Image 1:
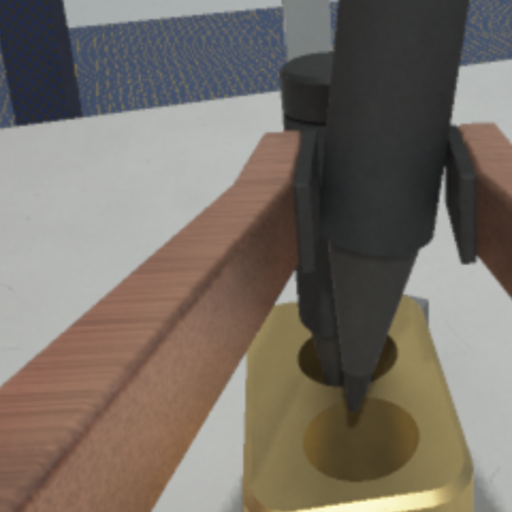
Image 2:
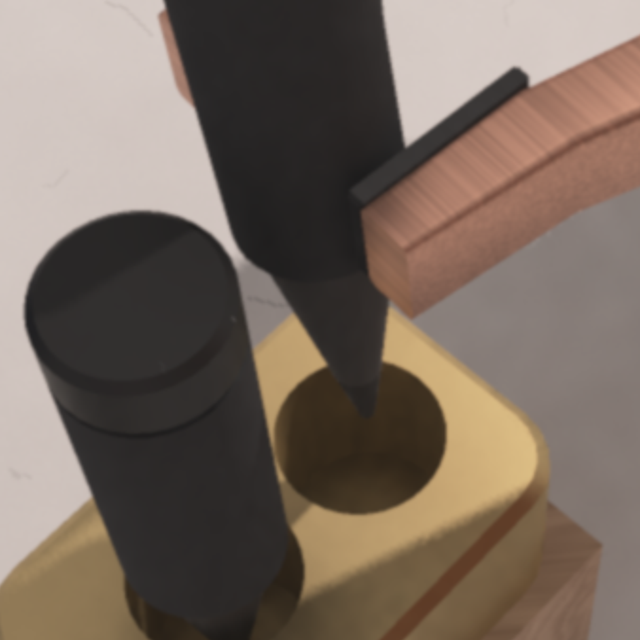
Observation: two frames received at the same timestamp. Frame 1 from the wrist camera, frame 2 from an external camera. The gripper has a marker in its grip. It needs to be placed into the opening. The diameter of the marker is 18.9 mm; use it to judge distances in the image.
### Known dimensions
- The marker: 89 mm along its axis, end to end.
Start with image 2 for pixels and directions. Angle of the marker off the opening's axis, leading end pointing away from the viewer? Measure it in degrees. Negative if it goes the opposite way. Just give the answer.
-7
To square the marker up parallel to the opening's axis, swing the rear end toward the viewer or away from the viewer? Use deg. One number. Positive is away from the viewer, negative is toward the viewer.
-7
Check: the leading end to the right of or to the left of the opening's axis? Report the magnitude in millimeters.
right, 1.1 mm
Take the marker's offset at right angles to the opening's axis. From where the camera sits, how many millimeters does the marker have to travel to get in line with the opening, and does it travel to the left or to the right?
1.1 mm, to the left
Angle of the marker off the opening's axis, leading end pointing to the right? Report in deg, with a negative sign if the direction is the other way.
4
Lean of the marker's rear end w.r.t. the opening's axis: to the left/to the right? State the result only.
left
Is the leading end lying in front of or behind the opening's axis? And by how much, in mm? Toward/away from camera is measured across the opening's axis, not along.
in front, 0.5 mm
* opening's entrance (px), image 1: (361, 436)
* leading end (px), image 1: (353, 408)
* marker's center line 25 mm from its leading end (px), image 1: (368, 286)
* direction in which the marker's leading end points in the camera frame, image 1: [-0.12, 0.93, 0.33]
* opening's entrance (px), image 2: (360, 435)
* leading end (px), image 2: (367, 411)
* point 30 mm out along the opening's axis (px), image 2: (346, 308)
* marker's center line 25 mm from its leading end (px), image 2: (337, 279)
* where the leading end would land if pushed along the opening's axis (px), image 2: (369, 438)
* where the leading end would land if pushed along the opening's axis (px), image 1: (355, 439)
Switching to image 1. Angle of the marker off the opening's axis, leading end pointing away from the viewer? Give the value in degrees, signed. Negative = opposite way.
1
